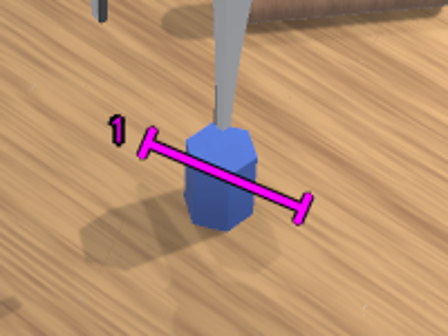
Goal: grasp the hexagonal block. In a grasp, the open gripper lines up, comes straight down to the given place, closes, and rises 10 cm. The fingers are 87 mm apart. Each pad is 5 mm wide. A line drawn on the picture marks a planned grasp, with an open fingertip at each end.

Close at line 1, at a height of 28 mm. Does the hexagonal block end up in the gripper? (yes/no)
yes
